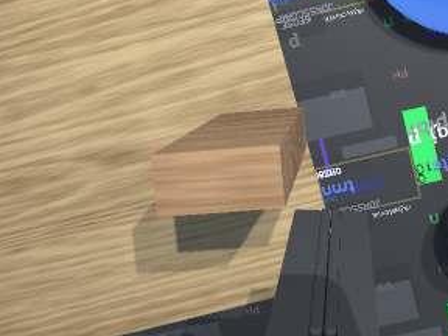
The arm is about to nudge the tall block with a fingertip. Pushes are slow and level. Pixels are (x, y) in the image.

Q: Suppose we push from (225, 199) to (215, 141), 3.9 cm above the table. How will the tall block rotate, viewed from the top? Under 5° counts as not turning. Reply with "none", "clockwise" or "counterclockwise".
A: clockwise
